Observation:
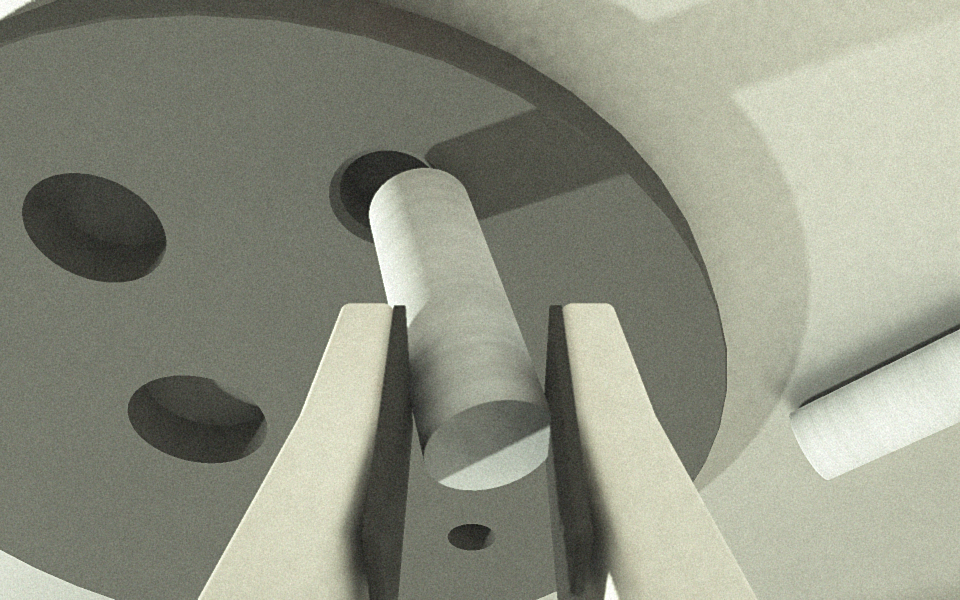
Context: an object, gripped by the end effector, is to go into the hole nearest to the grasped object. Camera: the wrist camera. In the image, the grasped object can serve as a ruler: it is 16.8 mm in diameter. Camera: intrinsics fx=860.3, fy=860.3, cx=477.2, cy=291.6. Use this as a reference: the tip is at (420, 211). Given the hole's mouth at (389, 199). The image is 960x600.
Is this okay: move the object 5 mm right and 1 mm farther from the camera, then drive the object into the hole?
No. That move goes the wrong way. Tilt the object's tail end 12° left and 3° farther from the camera, pivoting on its tip. Shift the object 5 mm left and 1 mm farther from the camera. Then guide it straight in.
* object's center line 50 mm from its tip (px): (490, 444)
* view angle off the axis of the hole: 36°
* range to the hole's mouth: 14.7 cm
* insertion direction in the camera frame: [0.00, -0.67, 0.74]
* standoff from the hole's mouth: 4 mm
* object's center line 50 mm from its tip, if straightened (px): (400, 456)
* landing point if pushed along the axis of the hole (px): (421, 197)
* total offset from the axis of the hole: 5 mm
